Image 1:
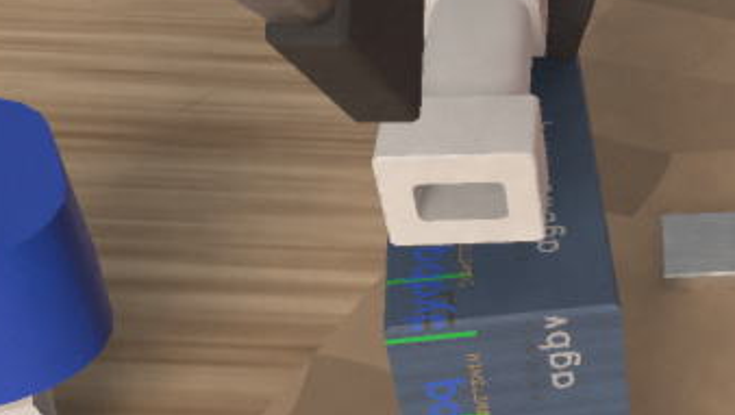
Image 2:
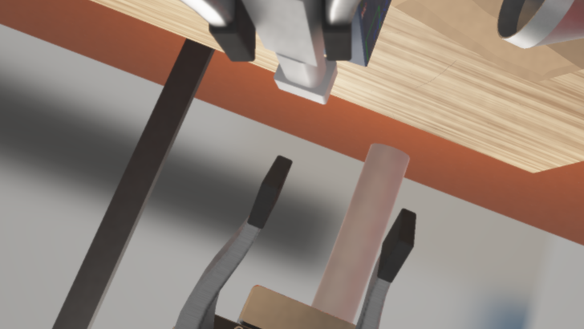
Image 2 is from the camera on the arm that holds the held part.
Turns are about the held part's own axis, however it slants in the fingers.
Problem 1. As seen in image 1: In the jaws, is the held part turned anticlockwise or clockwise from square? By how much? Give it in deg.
20° anticlockwise
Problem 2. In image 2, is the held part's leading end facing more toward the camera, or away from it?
away
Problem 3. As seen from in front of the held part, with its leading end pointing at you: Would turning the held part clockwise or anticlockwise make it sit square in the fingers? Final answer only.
clockwise
